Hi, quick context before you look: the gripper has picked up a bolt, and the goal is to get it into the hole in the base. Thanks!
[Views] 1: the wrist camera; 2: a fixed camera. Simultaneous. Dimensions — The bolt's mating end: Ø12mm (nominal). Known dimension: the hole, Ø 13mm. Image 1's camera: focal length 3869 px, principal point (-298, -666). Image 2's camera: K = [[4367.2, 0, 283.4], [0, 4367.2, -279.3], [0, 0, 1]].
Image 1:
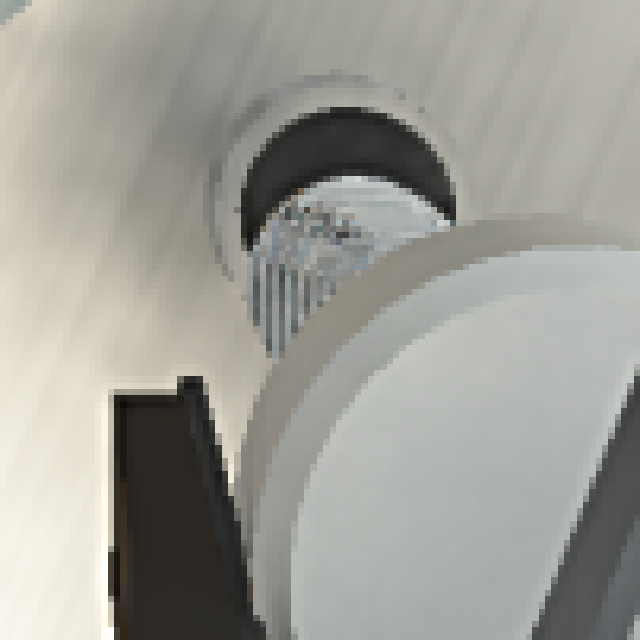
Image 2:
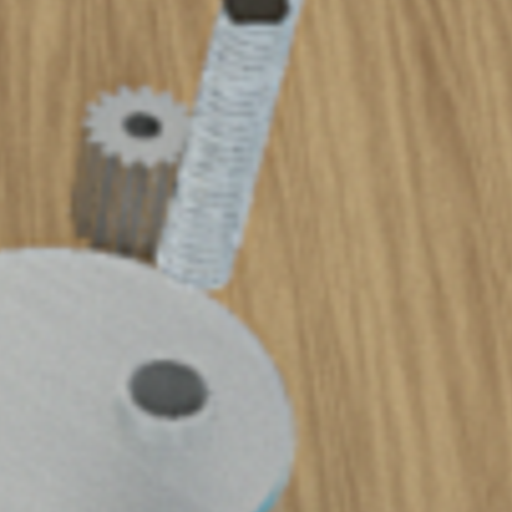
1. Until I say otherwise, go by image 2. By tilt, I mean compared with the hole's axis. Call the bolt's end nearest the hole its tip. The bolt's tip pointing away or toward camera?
toward
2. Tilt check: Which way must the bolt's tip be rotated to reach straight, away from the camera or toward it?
The tip must be rotated 3° away from the camera.
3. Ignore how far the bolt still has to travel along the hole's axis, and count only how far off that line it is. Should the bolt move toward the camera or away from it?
toward
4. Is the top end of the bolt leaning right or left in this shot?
Right.
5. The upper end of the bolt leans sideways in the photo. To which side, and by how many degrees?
Right, 3°
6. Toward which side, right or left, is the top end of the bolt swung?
right
